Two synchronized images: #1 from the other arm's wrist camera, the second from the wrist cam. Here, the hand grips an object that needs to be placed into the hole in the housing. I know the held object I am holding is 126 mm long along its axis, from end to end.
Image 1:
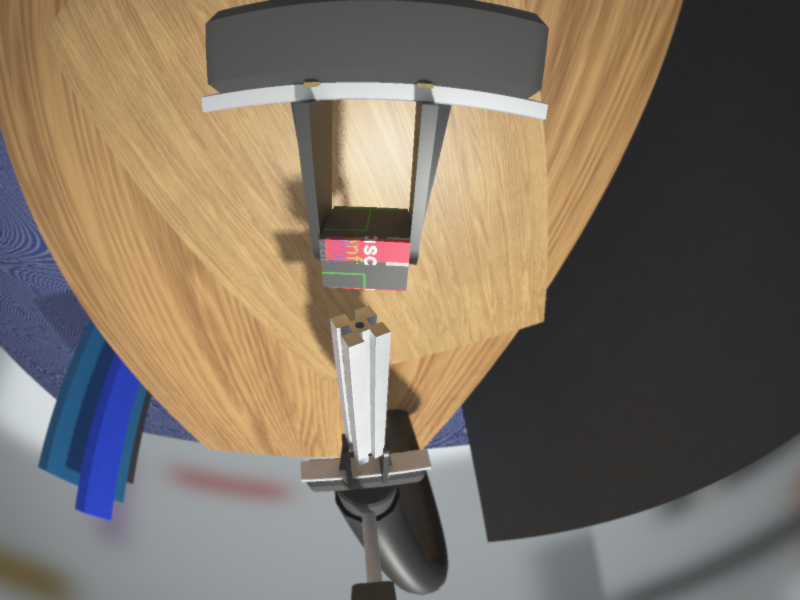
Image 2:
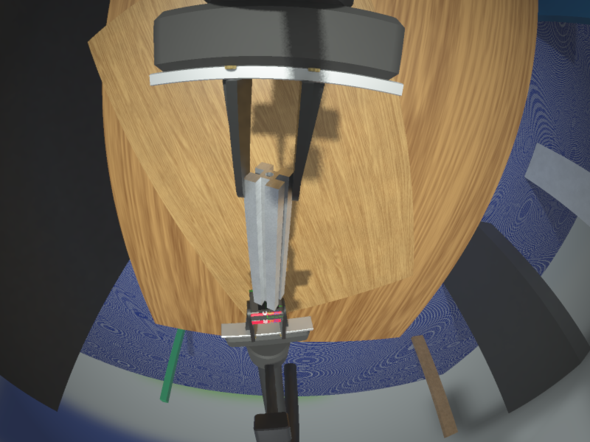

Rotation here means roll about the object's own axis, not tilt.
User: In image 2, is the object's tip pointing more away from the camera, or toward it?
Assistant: away
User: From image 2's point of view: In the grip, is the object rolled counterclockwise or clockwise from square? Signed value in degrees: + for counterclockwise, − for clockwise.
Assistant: -21.7
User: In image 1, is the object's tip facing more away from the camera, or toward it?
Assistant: toward
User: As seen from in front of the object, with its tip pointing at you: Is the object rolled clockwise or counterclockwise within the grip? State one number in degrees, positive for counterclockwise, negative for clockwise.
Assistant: 21.7
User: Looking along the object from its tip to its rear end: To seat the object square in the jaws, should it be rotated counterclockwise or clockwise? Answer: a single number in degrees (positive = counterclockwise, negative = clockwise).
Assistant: -21.7
